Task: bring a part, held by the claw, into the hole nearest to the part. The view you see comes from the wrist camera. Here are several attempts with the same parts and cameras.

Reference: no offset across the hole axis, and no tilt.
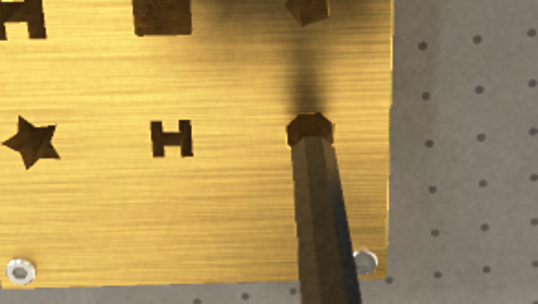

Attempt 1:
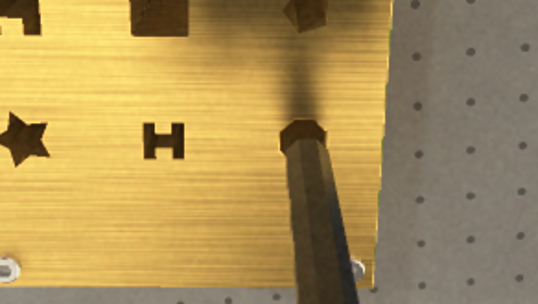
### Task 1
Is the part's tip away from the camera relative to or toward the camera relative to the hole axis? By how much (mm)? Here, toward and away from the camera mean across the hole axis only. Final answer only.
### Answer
Toward, 0.5 mm
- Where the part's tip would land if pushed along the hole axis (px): [304, 140]
